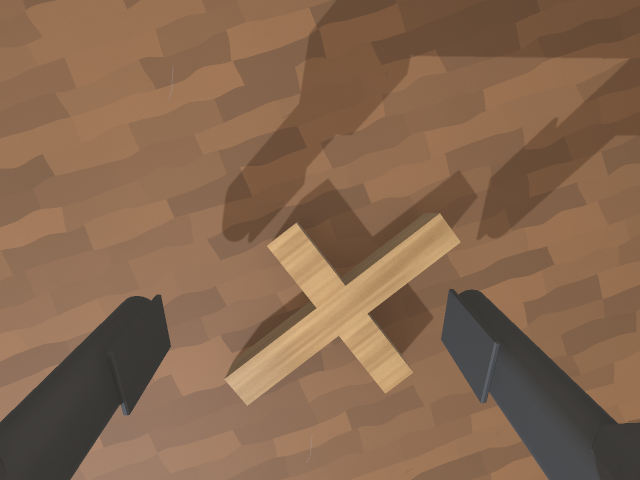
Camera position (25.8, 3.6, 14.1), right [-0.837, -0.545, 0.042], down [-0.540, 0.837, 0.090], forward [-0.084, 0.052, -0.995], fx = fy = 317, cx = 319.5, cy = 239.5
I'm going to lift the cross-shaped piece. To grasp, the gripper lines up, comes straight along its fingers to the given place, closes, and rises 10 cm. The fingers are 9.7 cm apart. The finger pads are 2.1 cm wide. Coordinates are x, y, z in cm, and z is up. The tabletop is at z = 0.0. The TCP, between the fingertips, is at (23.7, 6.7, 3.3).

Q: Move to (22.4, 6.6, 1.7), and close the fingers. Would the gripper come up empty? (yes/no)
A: yes

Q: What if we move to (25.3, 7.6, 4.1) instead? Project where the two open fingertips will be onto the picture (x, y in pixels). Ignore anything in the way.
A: (98, 327) and (402, 320)

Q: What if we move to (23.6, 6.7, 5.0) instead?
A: (144, 344) and (472, 335)

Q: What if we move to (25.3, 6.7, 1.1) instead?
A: (155, 282) and (391, 278)
